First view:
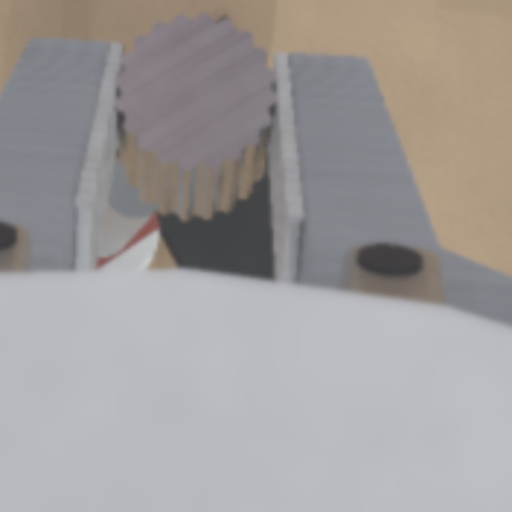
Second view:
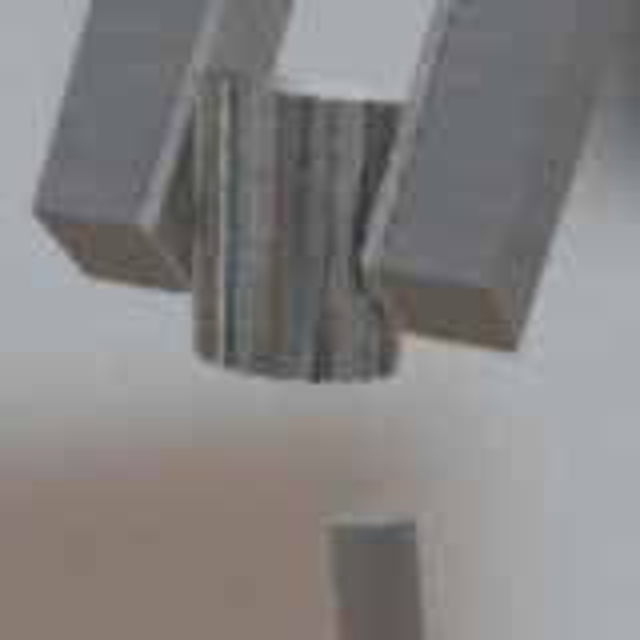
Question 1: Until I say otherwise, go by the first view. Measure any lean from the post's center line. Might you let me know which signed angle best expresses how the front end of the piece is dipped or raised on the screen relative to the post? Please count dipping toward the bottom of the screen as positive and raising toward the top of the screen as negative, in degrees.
+4°
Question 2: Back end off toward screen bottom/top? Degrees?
Toward screen top, 4°
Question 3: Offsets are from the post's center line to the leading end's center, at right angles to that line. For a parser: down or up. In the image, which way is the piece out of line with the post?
up
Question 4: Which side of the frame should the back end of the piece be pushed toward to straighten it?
Right
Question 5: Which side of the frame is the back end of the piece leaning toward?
Left
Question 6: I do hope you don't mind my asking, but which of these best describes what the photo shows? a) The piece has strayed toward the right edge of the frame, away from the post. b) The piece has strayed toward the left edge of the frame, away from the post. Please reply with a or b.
a
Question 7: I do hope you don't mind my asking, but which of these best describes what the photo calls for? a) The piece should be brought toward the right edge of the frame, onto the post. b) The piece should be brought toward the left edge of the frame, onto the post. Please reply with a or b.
b
